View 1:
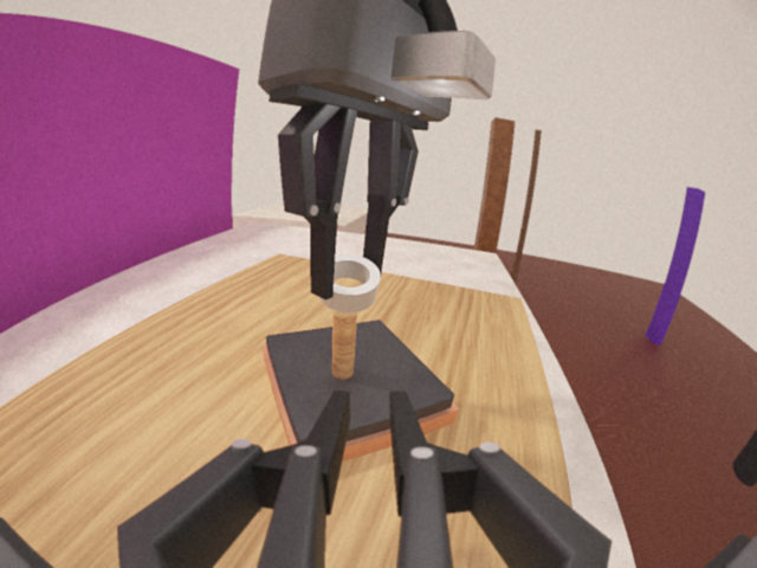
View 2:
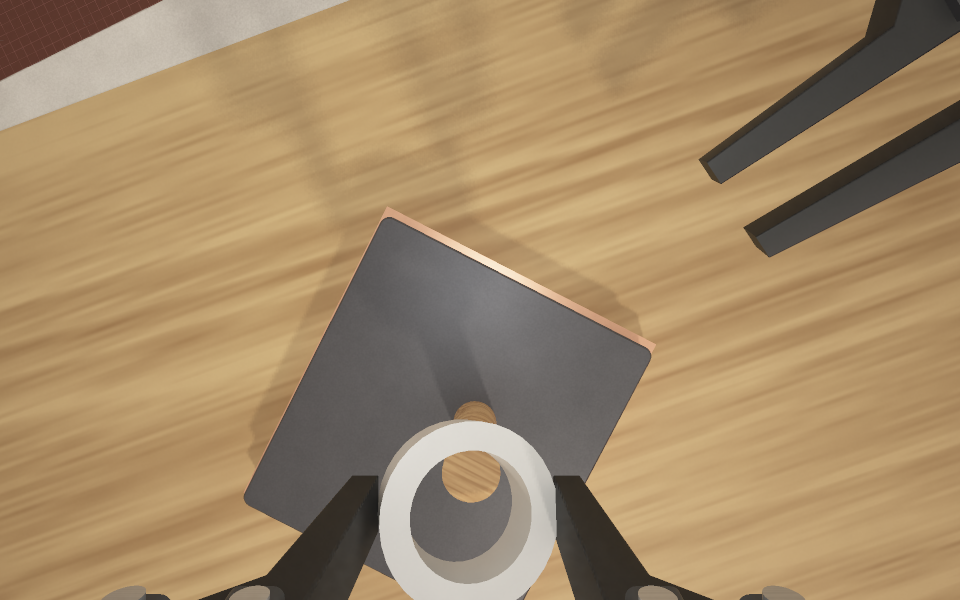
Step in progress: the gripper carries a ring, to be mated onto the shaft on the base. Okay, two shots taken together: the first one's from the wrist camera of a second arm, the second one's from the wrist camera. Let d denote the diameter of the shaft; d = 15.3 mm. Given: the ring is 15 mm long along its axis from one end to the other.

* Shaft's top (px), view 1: (345, 312)
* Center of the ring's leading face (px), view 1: (347, 291)
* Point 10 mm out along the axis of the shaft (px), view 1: (345, 298)
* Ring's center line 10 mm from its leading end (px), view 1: (348, 279)
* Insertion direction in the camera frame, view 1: [-0.09, 0.93, 0.36]
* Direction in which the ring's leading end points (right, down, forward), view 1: [-0.13, 0.75, 0.65]
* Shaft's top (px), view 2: (471, 473)
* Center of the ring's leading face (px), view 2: (459, 502)
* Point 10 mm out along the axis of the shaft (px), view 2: (469, 489)
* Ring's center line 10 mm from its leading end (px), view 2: (468, 510)
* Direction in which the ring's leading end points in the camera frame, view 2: [-0.22, 0.21, 0.95]
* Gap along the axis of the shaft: 14 mm
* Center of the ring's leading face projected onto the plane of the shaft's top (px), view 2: (462, 478)
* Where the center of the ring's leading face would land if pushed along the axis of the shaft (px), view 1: (346, 310)

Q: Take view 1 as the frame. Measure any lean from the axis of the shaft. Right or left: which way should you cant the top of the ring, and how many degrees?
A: Left, 2 degrees

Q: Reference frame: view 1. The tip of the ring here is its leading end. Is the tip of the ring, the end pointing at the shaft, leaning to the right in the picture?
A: No

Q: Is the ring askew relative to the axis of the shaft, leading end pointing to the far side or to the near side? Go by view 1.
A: Far side

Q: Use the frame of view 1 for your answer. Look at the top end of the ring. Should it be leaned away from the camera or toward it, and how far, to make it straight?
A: Away from the camera, 19 degrees

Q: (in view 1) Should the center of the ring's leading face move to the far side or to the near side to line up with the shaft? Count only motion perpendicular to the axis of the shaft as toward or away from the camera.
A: Near side

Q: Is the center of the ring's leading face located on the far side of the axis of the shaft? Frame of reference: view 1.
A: Yes
